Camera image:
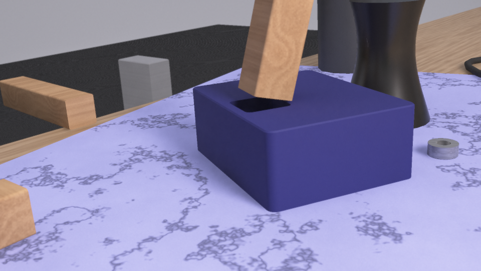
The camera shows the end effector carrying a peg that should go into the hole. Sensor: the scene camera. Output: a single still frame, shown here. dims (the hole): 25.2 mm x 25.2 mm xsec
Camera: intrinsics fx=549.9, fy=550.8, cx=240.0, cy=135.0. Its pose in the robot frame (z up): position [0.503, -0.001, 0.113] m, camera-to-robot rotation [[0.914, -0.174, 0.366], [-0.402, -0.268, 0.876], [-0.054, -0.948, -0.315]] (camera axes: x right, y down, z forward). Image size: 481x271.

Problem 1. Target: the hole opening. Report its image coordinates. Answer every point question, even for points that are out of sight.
(259, 103)
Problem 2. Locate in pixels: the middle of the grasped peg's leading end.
(264, 94)
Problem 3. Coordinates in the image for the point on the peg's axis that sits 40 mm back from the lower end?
(280, 16)
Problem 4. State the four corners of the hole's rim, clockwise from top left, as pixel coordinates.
(227, 102), (270, 95), (292, 105), (247, 113)
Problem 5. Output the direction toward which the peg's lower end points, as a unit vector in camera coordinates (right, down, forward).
[-0.19, 0.96, 0.23]
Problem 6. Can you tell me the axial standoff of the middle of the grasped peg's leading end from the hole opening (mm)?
4.0 mm
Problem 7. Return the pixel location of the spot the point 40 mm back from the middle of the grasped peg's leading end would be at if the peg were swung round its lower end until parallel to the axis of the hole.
(261, 15)
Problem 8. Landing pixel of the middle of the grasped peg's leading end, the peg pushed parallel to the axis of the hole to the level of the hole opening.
(265, 101)
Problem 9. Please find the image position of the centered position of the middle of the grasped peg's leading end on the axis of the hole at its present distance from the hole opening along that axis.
(259, 96)
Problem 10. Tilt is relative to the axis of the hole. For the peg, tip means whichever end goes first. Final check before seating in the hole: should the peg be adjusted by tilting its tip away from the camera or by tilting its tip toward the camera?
It should be adjusted by tilting its tip 5° away from the camera.
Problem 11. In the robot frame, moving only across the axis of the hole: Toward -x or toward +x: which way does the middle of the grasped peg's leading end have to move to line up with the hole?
-x
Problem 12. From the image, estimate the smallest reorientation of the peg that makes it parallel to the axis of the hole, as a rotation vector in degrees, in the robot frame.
[-1, -15, 0]
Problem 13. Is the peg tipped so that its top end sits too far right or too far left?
right
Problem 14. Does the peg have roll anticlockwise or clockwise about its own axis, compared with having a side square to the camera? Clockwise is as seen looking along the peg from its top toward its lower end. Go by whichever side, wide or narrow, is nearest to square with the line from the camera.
anticlockwise
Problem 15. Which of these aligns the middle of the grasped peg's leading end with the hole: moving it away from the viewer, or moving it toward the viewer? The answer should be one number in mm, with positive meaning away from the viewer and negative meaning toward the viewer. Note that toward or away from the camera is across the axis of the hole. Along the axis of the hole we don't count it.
-3.6
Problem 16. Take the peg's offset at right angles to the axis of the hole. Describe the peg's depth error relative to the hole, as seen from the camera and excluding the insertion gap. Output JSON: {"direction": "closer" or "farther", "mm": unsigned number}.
{"direction": "farther", "mm": 3.6}
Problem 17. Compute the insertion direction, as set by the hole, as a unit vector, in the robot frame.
[0.00, 0.00, -1.00]
